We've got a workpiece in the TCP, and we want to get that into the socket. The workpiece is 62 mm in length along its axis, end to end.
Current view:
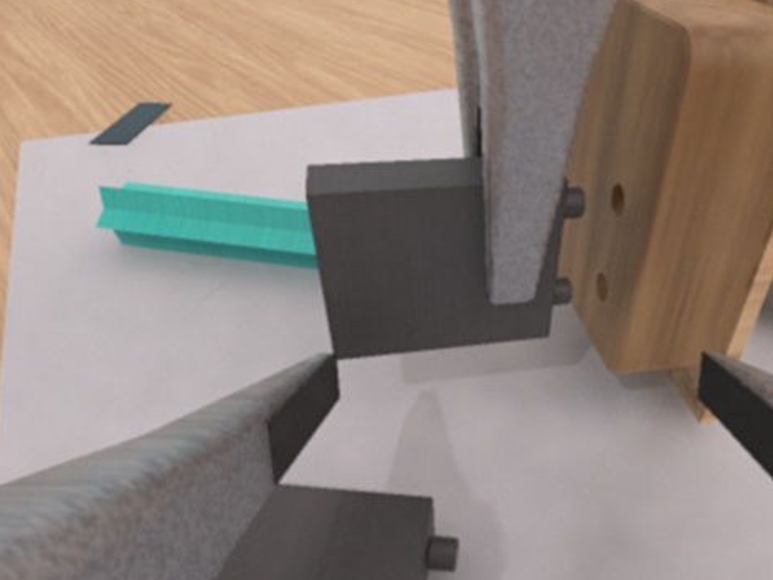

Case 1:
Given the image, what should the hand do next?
It's lined up and straight, so guide it straight in.
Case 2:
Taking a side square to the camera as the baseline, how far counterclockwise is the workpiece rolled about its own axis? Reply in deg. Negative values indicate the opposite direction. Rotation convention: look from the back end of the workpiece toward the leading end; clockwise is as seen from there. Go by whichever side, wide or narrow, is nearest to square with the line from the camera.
-31
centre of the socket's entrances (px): (609, 245)
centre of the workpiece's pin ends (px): (574, 248)
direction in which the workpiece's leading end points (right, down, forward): [0.97, -0.11, 0.19]
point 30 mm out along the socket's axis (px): (495, 255)
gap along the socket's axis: 9.4 mm
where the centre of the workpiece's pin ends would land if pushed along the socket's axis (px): (609, 245)
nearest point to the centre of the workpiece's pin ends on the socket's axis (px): (574, 248)
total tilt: 0 degrees
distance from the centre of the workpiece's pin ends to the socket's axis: 0.0 mm
